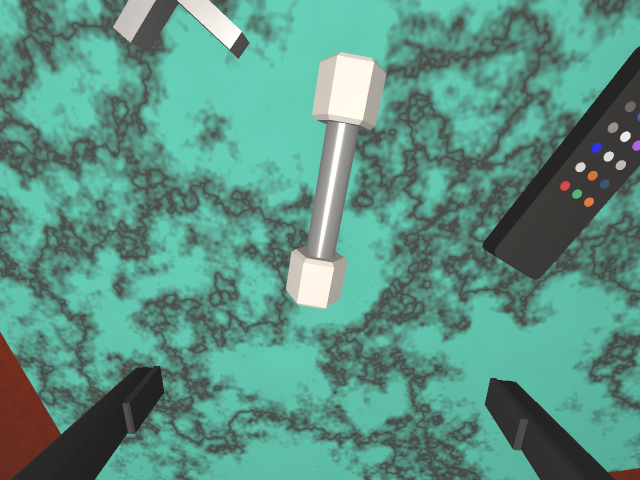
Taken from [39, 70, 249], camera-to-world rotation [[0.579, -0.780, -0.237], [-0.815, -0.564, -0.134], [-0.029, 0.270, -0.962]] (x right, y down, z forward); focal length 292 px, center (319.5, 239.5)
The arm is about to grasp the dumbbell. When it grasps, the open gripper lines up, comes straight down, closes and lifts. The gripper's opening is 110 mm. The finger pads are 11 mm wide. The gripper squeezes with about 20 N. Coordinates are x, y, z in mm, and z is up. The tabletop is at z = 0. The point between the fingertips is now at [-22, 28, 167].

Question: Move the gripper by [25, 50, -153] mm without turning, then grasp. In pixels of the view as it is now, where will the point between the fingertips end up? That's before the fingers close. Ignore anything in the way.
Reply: [293, 190]

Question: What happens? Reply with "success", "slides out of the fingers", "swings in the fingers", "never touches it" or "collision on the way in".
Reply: success

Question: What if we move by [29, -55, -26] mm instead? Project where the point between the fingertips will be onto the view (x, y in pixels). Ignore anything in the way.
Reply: [468, 358]

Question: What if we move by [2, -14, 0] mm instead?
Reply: [358, 401]
